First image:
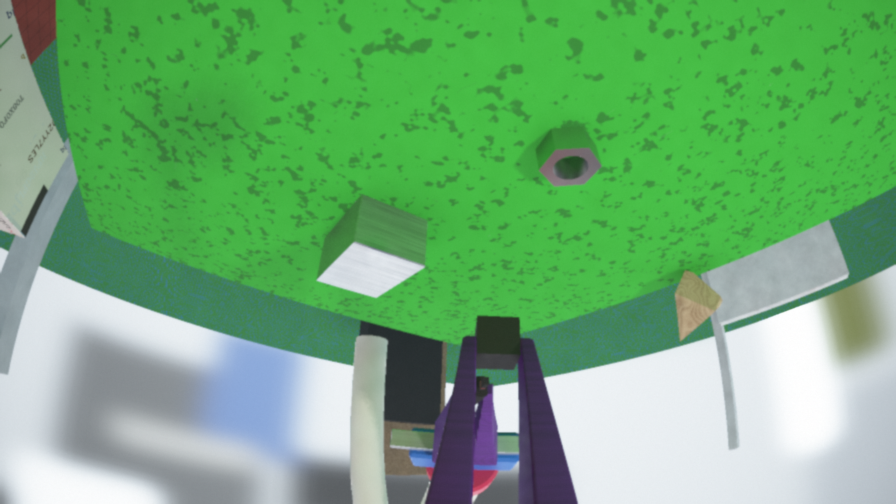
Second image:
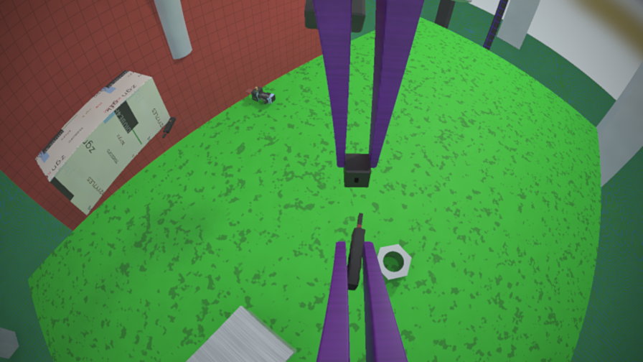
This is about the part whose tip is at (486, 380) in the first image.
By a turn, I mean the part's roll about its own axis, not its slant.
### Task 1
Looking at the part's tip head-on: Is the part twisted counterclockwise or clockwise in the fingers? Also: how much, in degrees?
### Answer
counterclockwise, 5.4°
